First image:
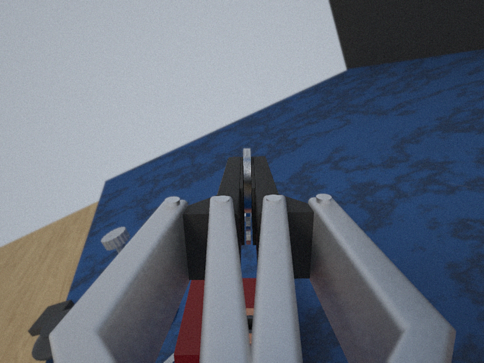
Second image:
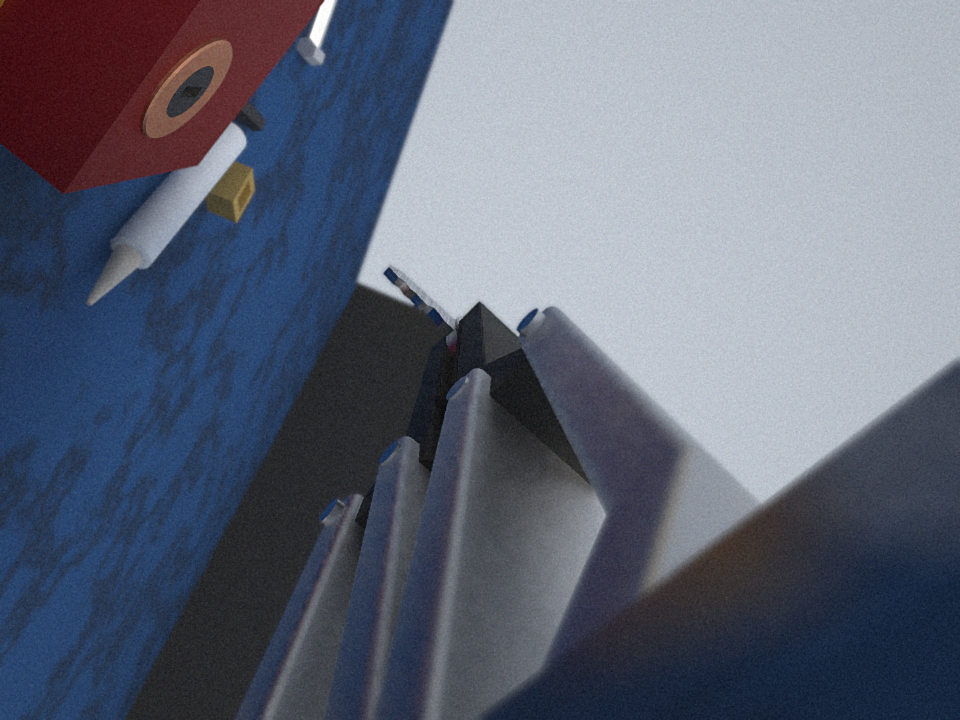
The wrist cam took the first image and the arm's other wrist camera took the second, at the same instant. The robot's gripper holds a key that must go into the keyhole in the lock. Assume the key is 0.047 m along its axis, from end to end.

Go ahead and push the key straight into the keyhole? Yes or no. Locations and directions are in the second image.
Yes. It's lined up and straight, so guide it straight in.
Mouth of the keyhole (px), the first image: [250, 324]
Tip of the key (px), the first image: [248, 243]
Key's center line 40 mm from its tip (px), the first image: [247, 167]
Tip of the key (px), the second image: [386, 269]
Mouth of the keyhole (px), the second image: [190, 92]
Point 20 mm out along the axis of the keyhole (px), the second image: [270, 164]
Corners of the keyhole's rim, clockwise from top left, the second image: [186, 85], [202, 86], [194, 97], [177, 97]
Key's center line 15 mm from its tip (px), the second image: [436, 314]
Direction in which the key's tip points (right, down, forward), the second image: [-0.72, -0.65, -0.25]
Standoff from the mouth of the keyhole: 51.9 mm
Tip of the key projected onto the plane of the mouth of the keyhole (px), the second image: [191, 92]
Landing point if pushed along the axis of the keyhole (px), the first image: [250, 323]
